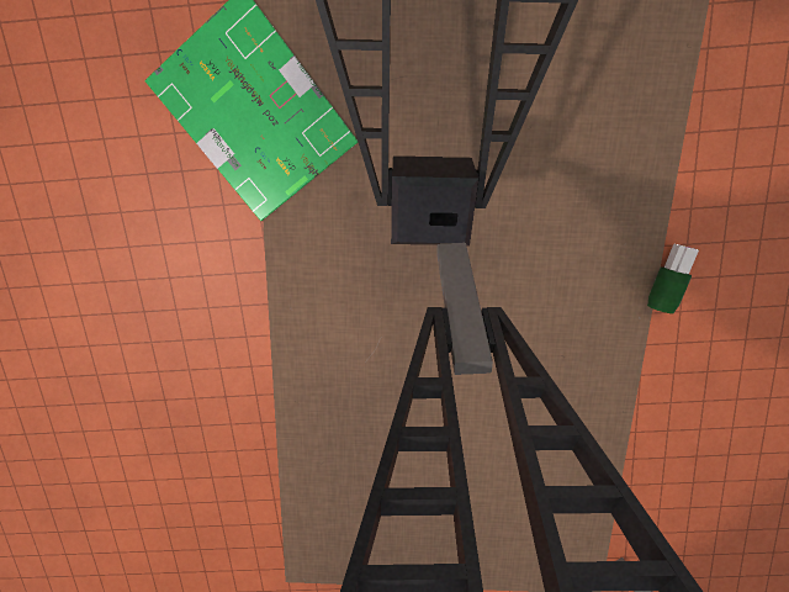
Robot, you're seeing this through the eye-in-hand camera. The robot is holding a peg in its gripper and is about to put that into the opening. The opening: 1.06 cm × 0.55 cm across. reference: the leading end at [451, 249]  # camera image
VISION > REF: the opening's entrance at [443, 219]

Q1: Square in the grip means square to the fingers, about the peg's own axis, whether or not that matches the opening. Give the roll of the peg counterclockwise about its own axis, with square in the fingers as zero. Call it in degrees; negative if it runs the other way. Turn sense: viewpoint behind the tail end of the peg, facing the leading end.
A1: +4
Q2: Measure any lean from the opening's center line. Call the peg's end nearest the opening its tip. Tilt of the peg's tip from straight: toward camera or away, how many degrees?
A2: Toward, 6°
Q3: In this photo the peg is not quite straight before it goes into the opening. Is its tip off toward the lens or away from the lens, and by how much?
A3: Toward the lens, 6°
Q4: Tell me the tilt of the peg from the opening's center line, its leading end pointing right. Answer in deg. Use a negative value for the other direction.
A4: -1
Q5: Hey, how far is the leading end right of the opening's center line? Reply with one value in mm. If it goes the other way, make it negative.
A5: +1.2
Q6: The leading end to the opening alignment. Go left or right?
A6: Left
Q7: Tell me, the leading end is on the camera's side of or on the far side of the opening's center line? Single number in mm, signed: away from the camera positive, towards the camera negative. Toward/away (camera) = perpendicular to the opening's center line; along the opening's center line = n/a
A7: +1.8
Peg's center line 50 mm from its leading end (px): [471, 359]
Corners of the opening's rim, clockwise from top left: [429, 212], [458, 213], [456, 226], [429, 225]
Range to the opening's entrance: 18.1 cm
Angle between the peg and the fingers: 0 deg
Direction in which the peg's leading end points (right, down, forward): [-0.02, -0.67, 0.74]
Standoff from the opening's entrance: 19.0 mm
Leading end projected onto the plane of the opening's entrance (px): [447, 223]
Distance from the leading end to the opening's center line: 2.2 mm
